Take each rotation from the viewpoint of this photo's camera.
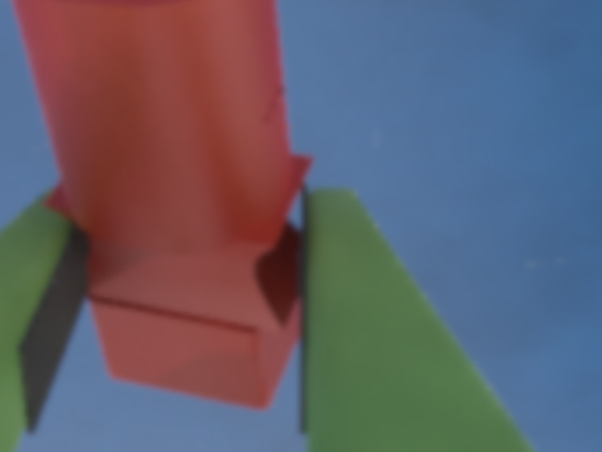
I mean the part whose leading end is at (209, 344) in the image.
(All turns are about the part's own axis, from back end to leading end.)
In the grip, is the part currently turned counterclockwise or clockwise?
Clockwise
